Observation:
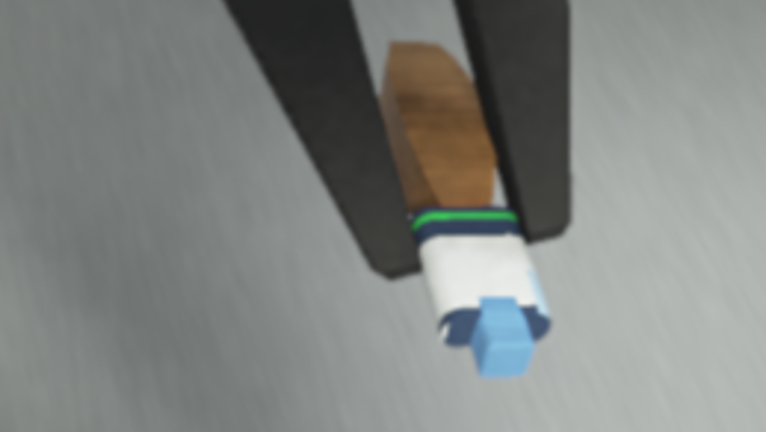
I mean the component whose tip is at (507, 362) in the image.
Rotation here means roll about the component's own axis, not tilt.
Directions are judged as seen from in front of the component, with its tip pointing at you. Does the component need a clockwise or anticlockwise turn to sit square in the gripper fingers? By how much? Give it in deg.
anticlockwise, 17°

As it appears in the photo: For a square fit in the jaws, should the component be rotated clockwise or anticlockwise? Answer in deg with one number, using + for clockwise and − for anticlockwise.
-17

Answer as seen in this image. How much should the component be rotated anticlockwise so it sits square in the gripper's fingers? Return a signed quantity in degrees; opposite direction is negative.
17

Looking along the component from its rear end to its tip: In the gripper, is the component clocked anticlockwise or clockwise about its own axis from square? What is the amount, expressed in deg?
anticlockwise, 17°
